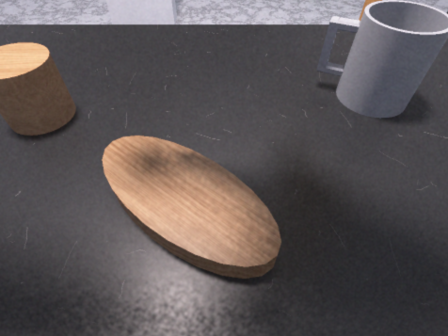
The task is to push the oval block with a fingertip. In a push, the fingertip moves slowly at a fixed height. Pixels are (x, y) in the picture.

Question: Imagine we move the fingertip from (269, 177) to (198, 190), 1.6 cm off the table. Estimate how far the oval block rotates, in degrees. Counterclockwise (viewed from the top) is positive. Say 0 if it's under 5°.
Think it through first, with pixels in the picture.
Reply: In the picture, it goes mostly left.
The center of mass is at (183, 197). Projected to the push's height, it's at (182, 193).
The push's line passes through the center of mass.
Pushing left, through the center of mass, slides it with almost no turn.
Answer: 0
